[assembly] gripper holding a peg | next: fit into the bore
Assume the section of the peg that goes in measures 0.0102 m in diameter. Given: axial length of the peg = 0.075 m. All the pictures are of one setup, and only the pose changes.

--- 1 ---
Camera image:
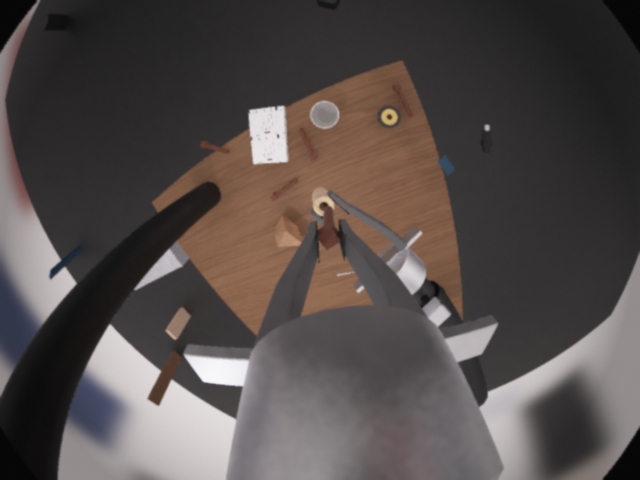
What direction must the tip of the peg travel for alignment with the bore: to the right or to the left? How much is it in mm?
left, 3.4 mm

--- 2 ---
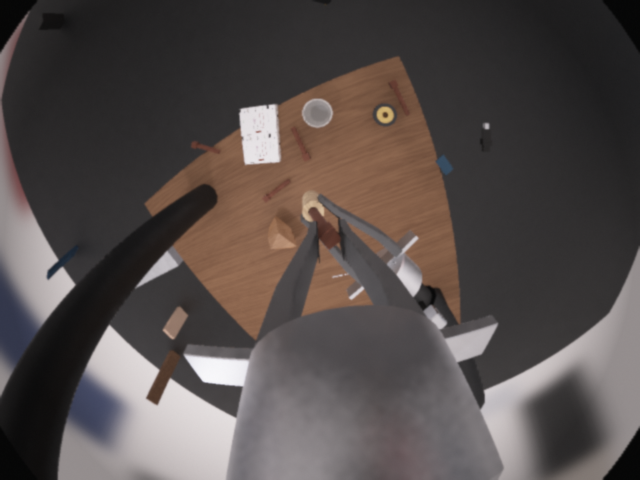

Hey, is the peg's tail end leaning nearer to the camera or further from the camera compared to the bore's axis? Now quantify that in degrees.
0 degrees

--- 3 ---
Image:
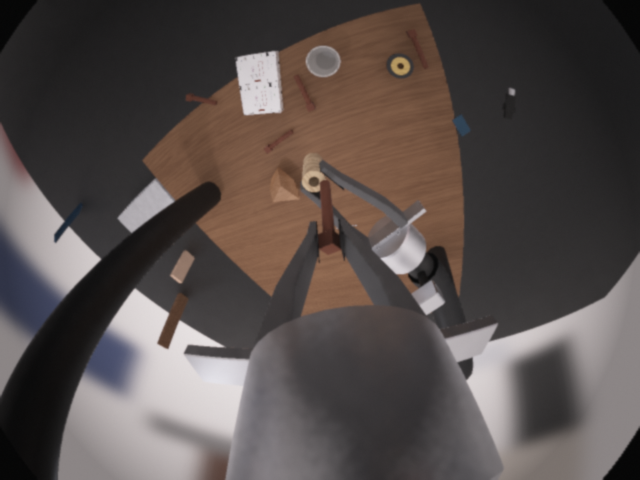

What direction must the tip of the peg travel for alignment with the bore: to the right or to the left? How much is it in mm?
left, 10.4 mm

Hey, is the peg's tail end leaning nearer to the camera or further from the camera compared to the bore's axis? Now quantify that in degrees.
further, 18 degrees

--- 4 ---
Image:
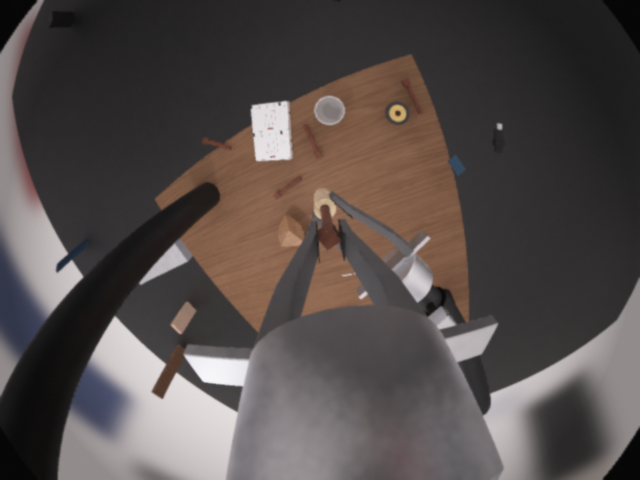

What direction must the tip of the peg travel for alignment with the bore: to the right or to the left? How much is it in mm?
0.0 mm

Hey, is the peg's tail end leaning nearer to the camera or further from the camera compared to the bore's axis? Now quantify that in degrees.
0 degrees

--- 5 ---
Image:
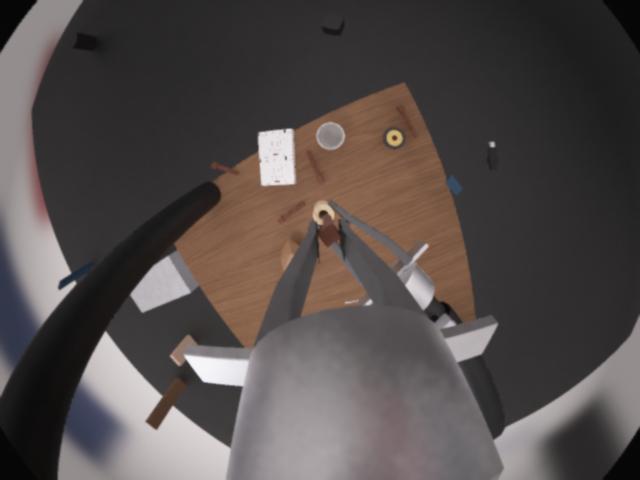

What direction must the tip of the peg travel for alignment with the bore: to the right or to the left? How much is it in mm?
left, 3.8 mm

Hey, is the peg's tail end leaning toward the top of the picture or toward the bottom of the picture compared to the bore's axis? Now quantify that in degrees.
down, 1 degree

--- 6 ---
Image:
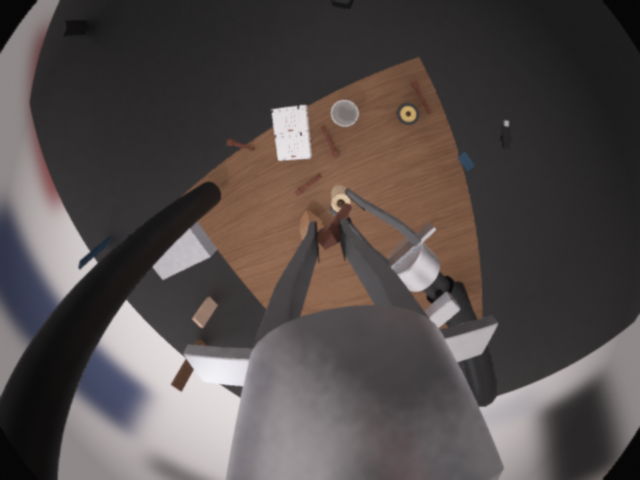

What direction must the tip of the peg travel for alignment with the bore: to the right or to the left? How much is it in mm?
left, 6.6 mm

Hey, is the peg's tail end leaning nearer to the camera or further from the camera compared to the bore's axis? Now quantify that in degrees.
0 degrees
